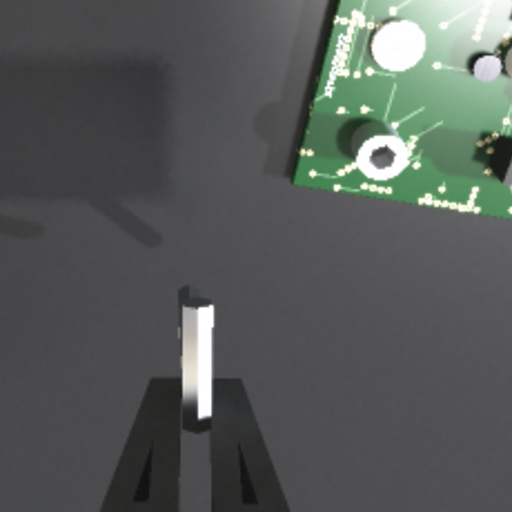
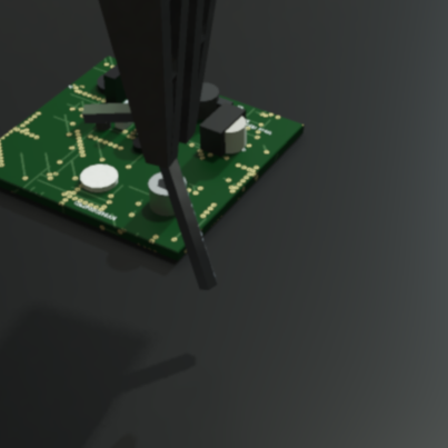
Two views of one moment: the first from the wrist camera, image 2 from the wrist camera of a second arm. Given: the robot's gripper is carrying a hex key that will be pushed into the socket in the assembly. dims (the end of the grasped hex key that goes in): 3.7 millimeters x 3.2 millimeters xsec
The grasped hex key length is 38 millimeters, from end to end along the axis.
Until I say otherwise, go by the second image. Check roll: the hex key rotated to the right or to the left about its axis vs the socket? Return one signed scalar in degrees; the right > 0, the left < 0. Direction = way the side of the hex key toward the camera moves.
+10
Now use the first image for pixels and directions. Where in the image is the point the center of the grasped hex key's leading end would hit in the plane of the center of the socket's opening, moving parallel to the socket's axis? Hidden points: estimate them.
[188, 274]
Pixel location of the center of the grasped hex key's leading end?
[188, 294]
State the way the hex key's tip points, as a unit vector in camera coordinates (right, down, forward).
[-0.01, -0.12, 0.99]
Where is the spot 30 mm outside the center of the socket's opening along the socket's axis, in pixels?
[440, 273]
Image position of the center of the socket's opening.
[382, 157]
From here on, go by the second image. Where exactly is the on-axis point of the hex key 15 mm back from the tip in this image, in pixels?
[185, 215]
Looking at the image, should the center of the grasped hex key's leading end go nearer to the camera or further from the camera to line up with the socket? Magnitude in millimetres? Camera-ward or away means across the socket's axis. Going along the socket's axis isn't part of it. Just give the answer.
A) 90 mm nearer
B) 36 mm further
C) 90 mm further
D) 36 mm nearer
B
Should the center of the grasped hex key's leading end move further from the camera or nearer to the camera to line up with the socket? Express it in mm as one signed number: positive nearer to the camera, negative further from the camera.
-36
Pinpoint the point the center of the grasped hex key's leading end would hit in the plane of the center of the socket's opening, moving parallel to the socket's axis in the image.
[208, 306]
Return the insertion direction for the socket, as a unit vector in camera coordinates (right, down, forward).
[-0.03, 0.81, 0.58]
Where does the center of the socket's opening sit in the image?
[167, 183]
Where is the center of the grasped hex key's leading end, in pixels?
[208, 285]
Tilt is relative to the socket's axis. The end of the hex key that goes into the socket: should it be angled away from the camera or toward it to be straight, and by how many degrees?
Away from the camera, 9°
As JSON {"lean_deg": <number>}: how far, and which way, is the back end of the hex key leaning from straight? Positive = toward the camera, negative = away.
{"lean_deg": -9}
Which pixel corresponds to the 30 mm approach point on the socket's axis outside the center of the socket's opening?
[161, 59]
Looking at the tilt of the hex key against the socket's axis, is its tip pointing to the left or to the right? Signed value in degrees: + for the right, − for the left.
+14
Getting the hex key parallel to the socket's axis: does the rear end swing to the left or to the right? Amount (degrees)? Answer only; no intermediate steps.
14° right
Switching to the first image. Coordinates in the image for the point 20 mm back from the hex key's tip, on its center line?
[192, 349]
